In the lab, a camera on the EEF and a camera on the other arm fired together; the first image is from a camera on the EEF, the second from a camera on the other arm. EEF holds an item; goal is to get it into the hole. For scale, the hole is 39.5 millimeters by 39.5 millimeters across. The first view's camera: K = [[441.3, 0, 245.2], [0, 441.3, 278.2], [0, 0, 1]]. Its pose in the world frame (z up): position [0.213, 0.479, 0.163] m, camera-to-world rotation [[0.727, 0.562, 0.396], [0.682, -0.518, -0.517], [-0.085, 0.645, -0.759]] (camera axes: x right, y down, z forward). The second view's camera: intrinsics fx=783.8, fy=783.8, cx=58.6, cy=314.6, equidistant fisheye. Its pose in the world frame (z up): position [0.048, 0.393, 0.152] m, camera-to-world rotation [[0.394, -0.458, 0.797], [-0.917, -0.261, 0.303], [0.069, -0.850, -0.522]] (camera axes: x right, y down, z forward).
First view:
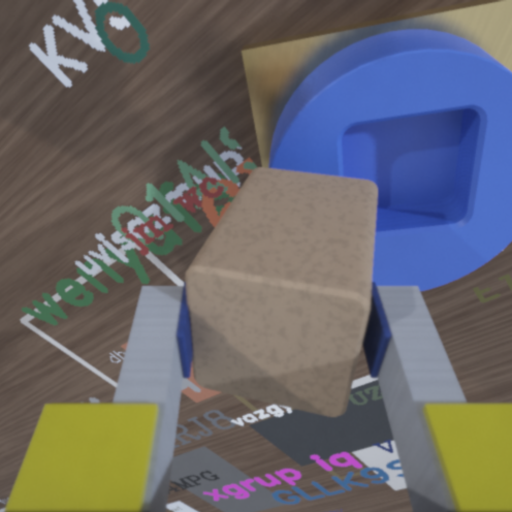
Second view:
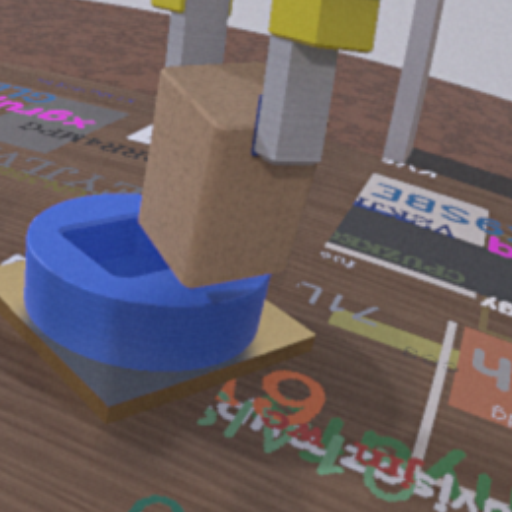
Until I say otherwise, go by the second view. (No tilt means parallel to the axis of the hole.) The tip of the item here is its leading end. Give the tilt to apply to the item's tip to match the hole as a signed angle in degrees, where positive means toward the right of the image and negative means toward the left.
+2°

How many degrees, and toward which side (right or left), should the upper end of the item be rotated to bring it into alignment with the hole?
2° to the left

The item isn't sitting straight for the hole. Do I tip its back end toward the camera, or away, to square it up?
Away

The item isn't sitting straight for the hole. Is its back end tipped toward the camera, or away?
Toward

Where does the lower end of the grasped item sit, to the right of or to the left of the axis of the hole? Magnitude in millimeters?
25.7 mm right

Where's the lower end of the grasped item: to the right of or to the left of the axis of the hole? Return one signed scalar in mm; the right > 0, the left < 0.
25.7

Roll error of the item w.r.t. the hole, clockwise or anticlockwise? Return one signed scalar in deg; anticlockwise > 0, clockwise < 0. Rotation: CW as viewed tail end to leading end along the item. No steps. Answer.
-11

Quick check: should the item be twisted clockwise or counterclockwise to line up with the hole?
counterclockwise

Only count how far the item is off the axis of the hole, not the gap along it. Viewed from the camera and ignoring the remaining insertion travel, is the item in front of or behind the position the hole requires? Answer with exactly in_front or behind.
in_front

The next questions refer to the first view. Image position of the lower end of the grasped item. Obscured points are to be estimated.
[307, 228]

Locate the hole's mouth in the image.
[407, 180]

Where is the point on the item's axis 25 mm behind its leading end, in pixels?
[293, 273]

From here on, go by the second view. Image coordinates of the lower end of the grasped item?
[211, 244]

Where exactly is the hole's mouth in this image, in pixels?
[134, 242]

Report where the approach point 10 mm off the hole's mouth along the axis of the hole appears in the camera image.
[137, 216]

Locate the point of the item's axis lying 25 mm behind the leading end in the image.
[225, 179]

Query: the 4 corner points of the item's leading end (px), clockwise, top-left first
[138, 220], [232, 206], [285, 271], [186, 289]

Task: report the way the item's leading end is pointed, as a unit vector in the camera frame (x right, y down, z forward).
[-0.06, 0.73, 0.68]

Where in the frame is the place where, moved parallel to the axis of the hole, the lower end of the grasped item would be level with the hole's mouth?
[204, 280]

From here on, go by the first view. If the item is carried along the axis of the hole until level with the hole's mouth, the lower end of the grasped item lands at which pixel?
[306, 206]
